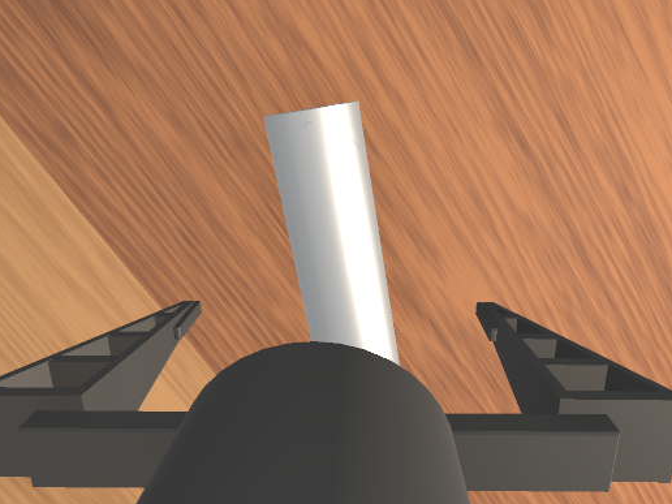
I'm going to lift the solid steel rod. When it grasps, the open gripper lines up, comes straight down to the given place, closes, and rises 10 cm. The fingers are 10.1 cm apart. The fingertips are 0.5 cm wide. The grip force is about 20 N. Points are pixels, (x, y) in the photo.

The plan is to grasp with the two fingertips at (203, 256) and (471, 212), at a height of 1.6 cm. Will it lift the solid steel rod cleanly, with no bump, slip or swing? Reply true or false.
true
